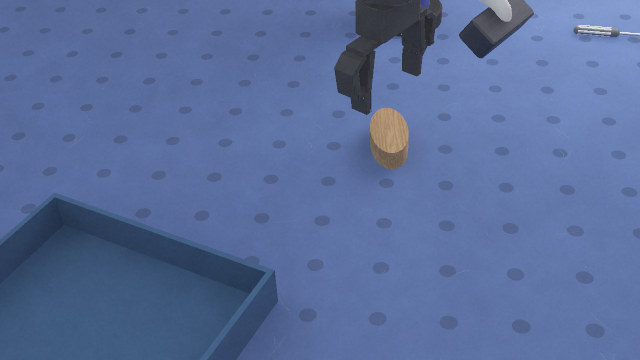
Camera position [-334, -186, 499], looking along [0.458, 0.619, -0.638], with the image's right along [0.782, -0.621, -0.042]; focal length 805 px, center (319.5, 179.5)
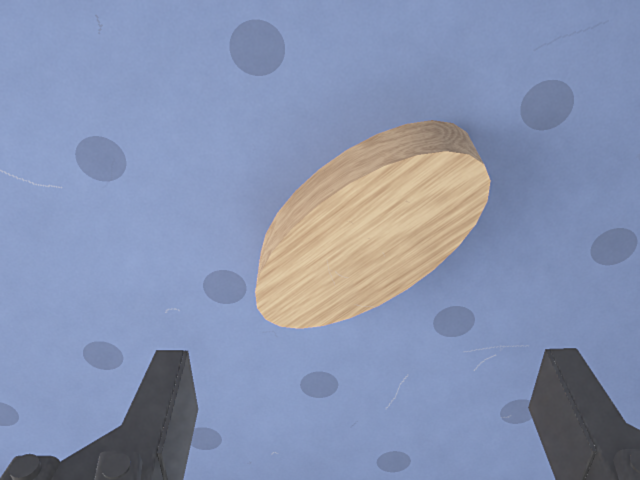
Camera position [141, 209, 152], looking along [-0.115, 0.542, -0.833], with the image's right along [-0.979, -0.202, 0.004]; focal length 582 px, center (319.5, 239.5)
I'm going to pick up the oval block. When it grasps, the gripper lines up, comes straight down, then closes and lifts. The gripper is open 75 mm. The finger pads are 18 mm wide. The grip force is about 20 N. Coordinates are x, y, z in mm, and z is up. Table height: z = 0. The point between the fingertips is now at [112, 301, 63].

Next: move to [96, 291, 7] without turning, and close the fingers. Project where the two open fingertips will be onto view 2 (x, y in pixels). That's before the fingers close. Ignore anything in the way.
[283, 220] and [539, 219]

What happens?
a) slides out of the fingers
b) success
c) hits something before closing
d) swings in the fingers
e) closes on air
c

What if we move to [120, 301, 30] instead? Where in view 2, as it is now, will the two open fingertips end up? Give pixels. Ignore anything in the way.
[184, 282] and [468, 281]

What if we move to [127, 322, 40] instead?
[144, 362] and [422, 361]
